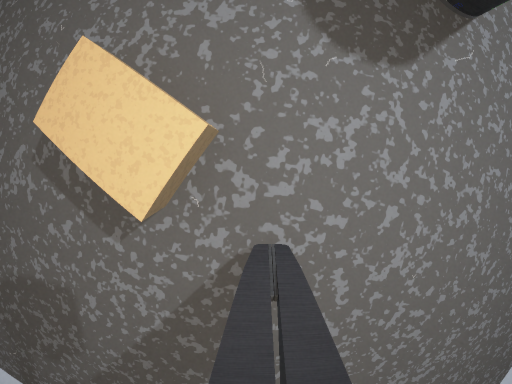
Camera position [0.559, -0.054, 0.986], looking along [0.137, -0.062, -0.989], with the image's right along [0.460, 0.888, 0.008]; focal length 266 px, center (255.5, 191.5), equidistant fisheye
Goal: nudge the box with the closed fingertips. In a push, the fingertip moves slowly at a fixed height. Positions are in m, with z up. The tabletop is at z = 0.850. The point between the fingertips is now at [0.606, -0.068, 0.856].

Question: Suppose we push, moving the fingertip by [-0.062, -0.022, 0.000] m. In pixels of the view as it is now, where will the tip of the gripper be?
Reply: [175, 160]

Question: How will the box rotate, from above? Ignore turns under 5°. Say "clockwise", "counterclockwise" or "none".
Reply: none

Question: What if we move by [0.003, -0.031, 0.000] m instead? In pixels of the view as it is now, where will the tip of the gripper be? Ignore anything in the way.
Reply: [222, 275]
